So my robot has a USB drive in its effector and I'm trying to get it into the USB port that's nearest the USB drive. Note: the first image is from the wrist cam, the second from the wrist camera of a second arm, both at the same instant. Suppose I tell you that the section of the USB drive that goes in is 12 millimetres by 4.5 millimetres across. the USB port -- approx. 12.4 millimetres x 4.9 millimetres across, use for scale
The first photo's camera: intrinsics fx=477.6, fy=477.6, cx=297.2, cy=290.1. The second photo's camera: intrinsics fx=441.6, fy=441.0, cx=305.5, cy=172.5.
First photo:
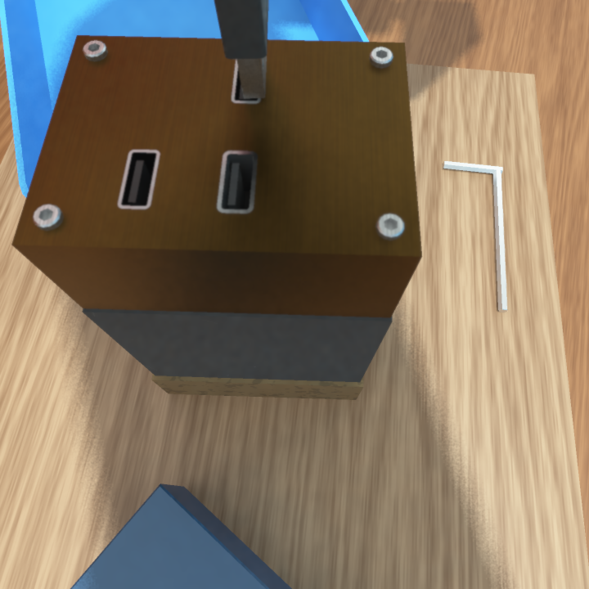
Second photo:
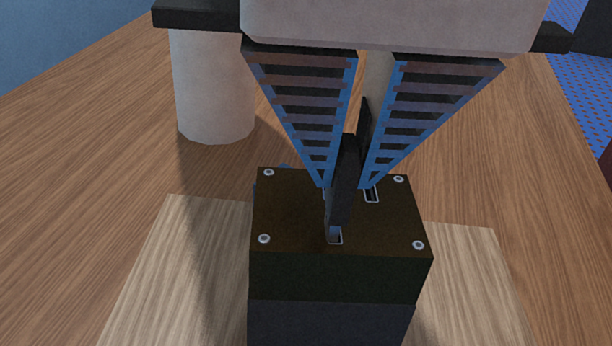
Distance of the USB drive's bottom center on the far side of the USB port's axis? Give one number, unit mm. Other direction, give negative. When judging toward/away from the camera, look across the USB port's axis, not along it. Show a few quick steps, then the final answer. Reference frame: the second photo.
The second photo: bottom at [330, 231], USB port at [334, 231]
The first photo: bottom at [255, 77], USB port at [248, 78]
Let g be the gap along the axis, d the offset away from the second photo's camera, and s the offset to the right in the second photo
s ≈ -1.5 mm
In the second photo it looks -0.1 mm out along the axis: 0.71 g + 0.71 d = -0.1
In the first photo it looks 0.1 mm out along the axis: 0.74 g - 0.63 d + 0.23 s = 0.1
Solving: g = 0.3 mm, d = -0.4 mm
Final answer: -0.4
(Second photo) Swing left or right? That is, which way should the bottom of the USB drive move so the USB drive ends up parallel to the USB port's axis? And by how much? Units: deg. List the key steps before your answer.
Bottom at [330, 231]
30 mm back along its center line: [342, 174]
If it were straight, that would be at [340, 173]
The difference has a component of 2.5 px right
At about 2.74 px/mm, that's 2.5 / 2.74 = 0.9 mm
Its top leans asin(0.9 / 30) = 2° that way, so its bottom points left
Final answer: 2 deg right
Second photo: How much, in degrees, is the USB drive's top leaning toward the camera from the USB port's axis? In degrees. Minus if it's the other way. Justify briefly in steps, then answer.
If it were straight, the USB drive would be seen about 45° from end-on
It's seen about 45° from end-on
Its top leans 45 - 45 = 0°
Final answer: 0
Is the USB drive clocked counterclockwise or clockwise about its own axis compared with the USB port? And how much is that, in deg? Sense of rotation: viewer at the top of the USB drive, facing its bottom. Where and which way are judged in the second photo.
2 deg counterclockwise
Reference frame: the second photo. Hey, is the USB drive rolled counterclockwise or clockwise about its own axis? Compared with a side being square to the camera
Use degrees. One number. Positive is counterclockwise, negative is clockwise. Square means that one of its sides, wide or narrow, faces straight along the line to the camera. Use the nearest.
15
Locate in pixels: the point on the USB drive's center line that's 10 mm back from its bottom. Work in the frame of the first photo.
[249, 35]
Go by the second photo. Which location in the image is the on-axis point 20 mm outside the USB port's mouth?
[340, 195]
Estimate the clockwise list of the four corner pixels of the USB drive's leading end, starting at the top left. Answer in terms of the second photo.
[323, 220], [334, 221], [337, 242], [326, 242]
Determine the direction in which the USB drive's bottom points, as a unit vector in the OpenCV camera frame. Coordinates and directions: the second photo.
[-0.12, 0.78, 0.62]
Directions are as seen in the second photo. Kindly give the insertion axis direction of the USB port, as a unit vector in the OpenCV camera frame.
[-0.09, 0.78, 0.62]
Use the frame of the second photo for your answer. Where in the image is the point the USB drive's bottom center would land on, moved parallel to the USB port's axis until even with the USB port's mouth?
[330, 231]
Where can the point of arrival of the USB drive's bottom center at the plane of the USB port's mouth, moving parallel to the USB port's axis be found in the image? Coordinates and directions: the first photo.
[255, 78]
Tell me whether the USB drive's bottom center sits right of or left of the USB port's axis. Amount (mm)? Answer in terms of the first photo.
1.5 mm right
